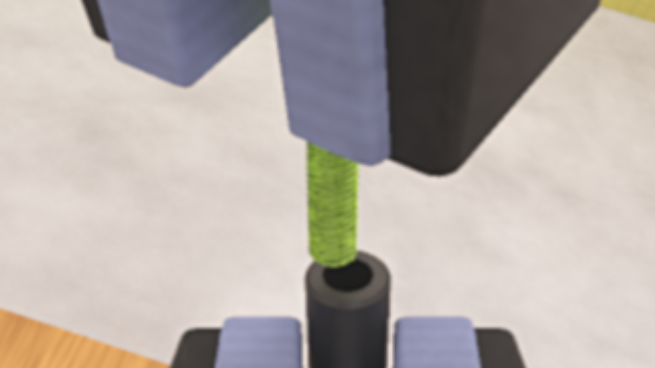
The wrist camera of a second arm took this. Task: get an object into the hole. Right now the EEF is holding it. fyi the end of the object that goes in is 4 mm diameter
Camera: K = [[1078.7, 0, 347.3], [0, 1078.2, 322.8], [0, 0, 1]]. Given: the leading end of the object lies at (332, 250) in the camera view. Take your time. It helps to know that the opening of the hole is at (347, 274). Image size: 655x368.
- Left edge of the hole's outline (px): (321, 274)
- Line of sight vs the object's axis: 49°
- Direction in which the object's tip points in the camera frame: [-0.01, 0.71, 0.71]
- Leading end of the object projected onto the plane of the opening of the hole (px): (332, 274)
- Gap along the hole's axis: 2.6 mm
